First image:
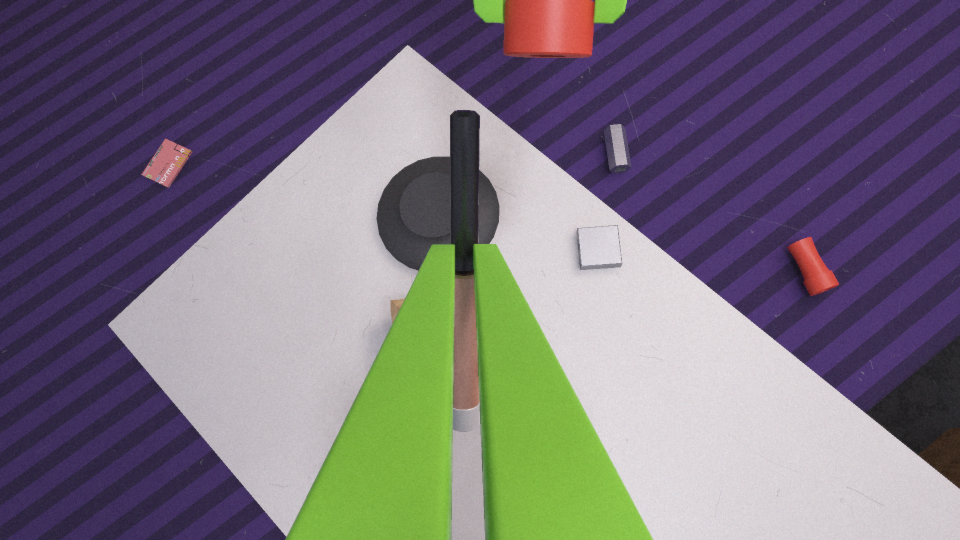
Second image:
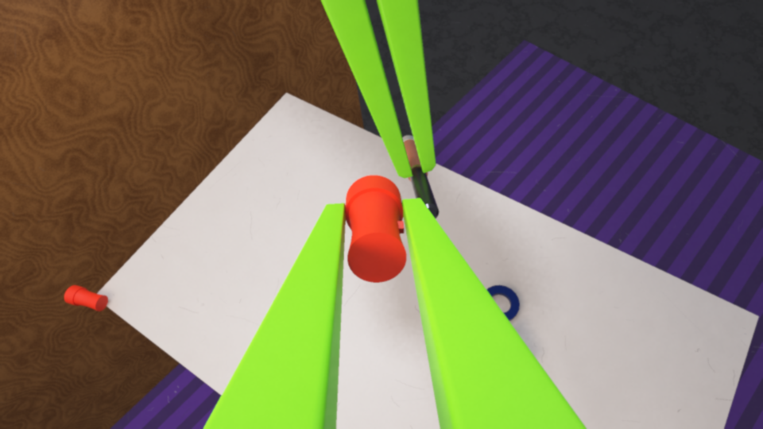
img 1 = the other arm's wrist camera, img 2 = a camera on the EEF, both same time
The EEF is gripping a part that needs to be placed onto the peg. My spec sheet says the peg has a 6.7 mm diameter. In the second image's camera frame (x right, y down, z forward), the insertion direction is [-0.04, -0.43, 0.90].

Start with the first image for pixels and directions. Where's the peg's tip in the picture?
[464, 110]

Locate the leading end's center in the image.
[547, 56]

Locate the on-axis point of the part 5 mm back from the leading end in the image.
[548, 28]

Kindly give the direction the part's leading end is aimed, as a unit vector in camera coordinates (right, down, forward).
[-0.02, 0.96, 0.29]

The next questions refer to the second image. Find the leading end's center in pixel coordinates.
[373, 200]

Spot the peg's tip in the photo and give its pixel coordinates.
[429, 213]

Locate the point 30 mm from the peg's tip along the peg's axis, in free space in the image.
[443, 258]

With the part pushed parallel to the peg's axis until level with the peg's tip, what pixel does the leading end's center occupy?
[372, 185]

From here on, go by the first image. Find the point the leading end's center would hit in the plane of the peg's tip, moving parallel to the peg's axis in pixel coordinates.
[544, 118]

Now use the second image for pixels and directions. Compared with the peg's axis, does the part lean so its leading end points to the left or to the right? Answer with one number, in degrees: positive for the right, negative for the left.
0

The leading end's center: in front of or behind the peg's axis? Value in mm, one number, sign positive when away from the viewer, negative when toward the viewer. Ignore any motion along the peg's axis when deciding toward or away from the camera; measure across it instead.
-14

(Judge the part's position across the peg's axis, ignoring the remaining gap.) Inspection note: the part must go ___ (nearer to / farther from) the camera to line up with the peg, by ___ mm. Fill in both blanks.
Farther from, 14 mm

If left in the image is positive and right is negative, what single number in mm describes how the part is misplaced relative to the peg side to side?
+17 mm

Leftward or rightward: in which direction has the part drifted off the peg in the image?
Leftward

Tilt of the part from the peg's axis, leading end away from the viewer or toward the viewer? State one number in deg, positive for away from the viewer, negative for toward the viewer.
-3

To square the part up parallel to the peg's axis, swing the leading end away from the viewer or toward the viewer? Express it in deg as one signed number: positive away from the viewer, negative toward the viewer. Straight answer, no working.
3
